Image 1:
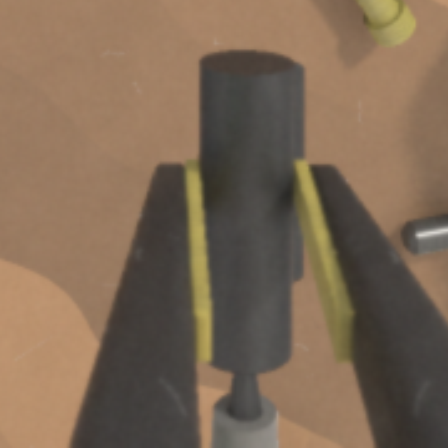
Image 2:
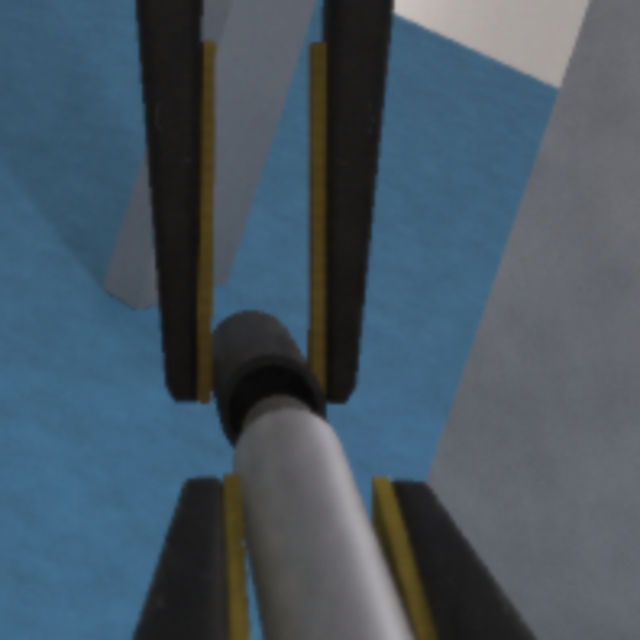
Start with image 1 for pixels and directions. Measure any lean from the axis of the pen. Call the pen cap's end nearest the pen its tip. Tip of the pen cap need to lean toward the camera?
No

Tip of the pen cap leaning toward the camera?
Yes

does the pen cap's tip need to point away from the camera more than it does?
yes
